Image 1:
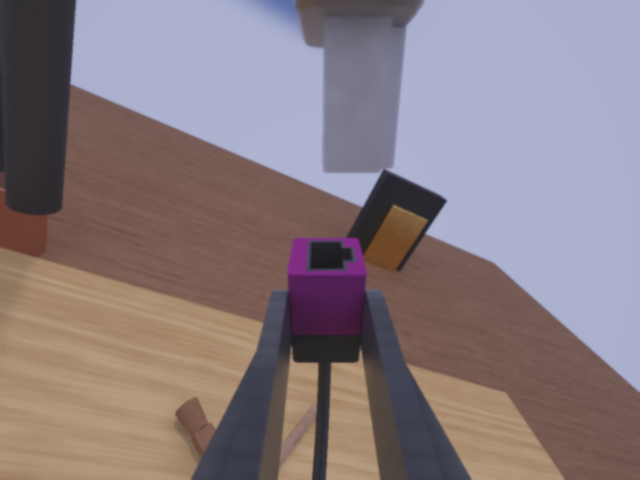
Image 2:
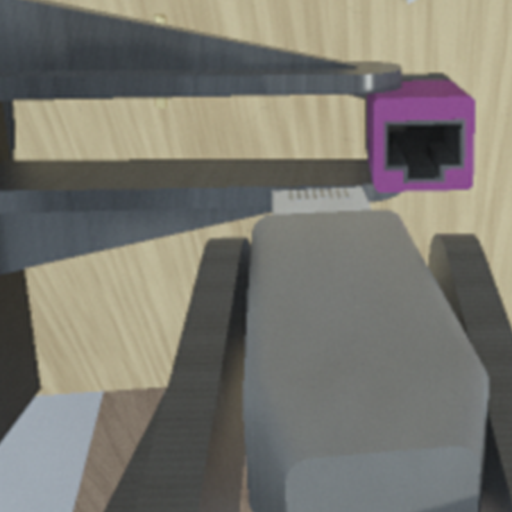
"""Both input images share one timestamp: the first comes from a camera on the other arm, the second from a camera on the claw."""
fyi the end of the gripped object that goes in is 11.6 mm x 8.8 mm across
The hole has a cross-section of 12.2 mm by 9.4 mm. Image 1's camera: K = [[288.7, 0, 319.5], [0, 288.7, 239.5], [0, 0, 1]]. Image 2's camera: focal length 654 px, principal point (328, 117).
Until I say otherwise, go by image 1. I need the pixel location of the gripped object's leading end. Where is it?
(347, 166)
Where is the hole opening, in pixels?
(326, 254)
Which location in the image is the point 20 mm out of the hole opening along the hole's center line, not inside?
(327, 164)
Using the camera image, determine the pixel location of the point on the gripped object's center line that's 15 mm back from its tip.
(352, 31)
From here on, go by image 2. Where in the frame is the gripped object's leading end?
(317, 212)
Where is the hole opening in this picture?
(424, 145)
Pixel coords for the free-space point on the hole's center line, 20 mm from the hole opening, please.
(446, 183)
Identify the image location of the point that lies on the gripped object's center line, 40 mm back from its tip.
(361, 413)
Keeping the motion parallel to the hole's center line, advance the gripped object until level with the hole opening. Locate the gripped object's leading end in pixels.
(318, 161)
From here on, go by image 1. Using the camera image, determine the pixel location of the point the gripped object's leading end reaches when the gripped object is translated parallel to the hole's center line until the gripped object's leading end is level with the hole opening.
(341, 305)
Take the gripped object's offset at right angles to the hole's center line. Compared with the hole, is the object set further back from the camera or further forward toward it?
Further forward
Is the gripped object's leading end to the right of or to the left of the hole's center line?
right
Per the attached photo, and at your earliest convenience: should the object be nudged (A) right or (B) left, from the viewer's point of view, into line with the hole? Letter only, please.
B
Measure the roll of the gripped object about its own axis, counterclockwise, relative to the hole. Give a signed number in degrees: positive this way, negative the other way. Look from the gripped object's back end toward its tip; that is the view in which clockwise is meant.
-0.5
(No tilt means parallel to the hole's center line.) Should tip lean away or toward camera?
away
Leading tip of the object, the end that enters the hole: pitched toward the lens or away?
Toward the lens
